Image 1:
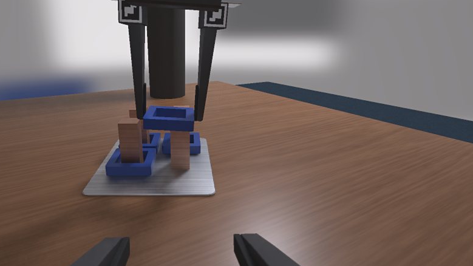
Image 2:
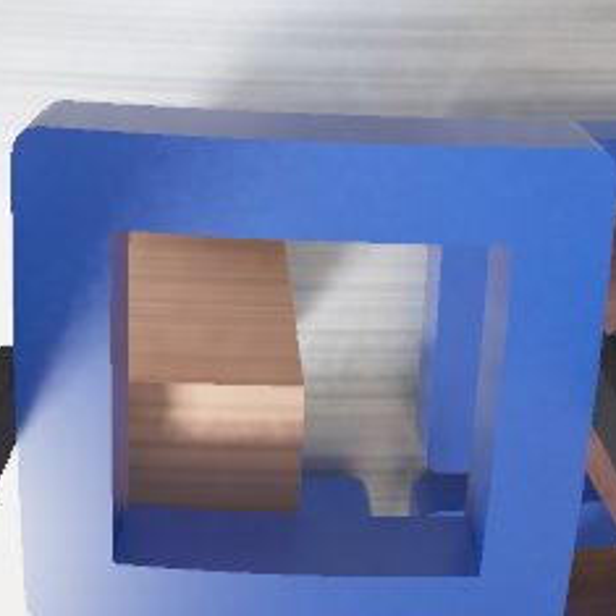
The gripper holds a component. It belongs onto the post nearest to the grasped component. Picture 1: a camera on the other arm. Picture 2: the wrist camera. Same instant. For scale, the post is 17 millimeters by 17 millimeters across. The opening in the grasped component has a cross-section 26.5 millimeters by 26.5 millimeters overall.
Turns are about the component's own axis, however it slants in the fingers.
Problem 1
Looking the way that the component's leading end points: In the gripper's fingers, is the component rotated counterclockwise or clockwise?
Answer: clockwise
